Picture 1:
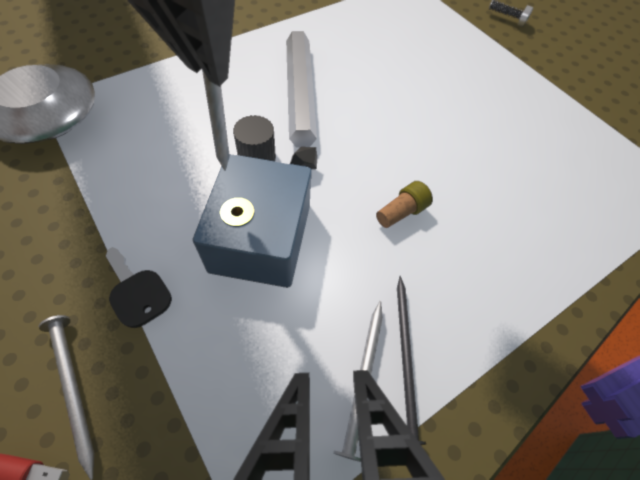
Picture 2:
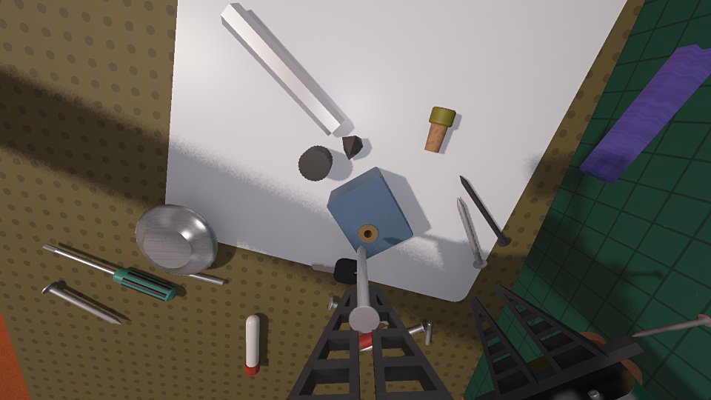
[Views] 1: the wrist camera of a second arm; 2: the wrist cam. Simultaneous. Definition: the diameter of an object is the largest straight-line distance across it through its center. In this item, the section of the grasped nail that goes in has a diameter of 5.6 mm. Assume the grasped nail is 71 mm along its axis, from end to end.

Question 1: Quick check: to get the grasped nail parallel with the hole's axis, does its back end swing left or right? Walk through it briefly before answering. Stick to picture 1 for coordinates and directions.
Tip at [224, 170]
30 mm back along its center line: [216, 112]
If it were straight, that would be at [211, 116]
The difference has a component of 5.6 px right
At about 2.81 px/mm, that's 5.6 / 2.81 = 2.0 mm
Its back end leans asin(2.0 / 30) = 4° that way, so its tip points left
So: Left
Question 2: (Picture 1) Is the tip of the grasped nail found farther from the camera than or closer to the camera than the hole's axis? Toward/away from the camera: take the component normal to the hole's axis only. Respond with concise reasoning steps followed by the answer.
Picture 1: tip at [224, 170], hole at [237, 211]
Picture 2: tip at [360, 245], hole at [368, 233]
Let g be the gap along the axis, d the offset away from picture 1's camera, and s the offset to the right in picture 1
s ≈ -1.0 mm
In picture 1 it looks 18.2 mm out along the axis: 0.57 g + 0.82 d = 18.2
In picture 2 it looks 7.3 mm out along the axis: 0.45 g - 0.57 d - 0.68 s = 7.3
Solving: g = 22.8 mm, d = 6.4 mm
So: Farther
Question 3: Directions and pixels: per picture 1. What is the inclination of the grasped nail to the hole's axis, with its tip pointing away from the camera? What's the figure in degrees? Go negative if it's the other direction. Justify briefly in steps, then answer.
If it were straight, the grasped nail would be seen about 41° from end-on
It's seen about 44° from end-on
Its back end leans 44 - 41 = 3° farther from the camera, so its tip points closer to the camera
So: -3
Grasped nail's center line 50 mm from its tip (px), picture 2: [362, 290]
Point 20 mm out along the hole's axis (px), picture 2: [369, 247]
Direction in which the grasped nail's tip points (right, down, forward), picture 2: [0.00, -0.25, 0.97]
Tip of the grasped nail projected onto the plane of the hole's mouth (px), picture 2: [360, 230]
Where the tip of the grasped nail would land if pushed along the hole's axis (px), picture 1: [232, 201]
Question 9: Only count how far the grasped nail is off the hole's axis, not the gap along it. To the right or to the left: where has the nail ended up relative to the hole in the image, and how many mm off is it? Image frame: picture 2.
To the left, 5.6 mm
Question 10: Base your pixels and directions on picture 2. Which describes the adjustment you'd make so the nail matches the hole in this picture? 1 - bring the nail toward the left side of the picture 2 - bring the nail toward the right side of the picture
2
